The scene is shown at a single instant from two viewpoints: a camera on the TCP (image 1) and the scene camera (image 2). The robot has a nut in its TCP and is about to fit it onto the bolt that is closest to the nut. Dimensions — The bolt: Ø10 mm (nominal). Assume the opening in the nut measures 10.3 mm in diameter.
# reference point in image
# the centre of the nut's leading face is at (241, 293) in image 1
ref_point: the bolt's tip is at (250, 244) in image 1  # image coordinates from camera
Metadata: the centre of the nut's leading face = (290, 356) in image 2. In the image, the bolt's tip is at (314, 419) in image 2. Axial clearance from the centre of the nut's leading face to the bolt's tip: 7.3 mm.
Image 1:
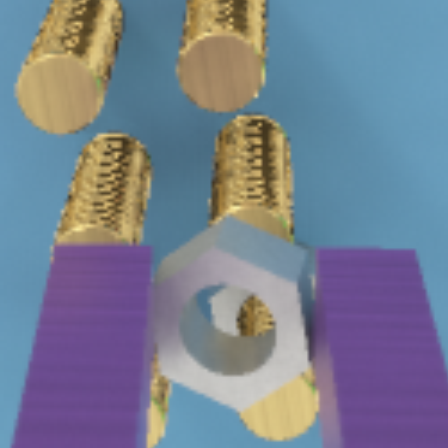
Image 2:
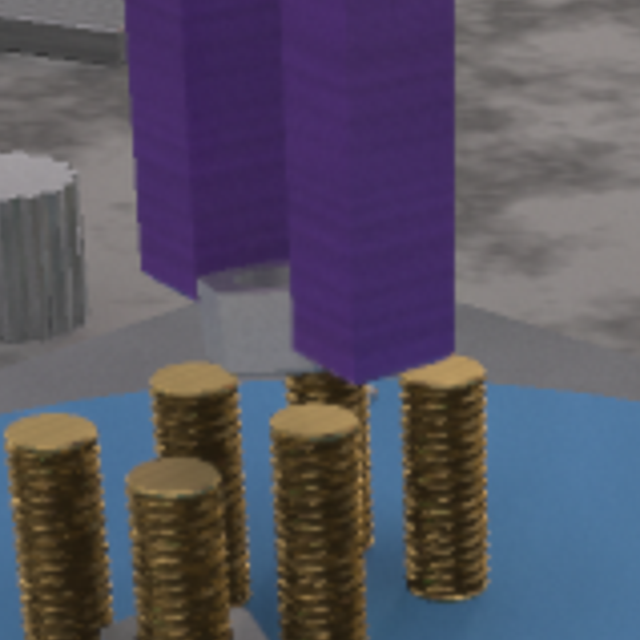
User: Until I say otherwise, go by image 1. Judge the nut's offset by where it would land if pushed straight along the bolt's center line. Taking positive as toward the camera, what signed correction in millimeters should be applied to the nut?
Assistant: +2.1 mm
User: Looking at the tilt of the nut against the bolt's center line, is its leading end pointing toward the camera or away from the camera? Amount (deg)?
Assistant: 2 degrees away
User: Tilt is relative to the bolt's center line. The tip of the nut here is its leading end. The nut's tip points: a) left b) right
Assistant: b
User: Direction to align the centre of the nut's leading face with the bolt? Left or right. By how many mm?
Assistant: 0.9 mm right
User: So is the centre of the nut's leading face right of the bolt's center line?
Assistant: No
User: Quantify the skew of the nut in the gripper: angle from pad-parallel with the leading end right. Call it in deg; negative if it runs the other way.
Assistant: 10
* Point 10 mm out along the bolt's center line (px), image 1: (249, 288)
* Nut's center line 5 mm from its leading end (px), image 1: (233, 314)
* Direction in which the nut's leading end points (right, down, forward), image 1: [0.21, -0.22, 0.95]
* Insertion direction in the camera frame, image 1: [0.07, -0.26, 0.96]
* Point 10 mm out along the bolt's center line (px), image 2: (310, 330)
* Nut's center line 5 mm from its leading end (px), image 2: (285, 310)
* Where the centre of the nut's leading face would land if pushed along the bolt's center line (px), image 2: (293, 421)
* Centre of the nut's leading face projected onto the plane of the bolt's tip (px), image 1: (242, 261)
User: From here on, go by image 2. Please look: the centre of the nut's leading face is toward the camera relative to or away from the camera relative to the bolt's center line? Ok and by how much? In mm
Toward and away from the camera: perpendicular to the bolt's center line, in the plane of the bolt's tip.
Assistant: 0.5 mm toward
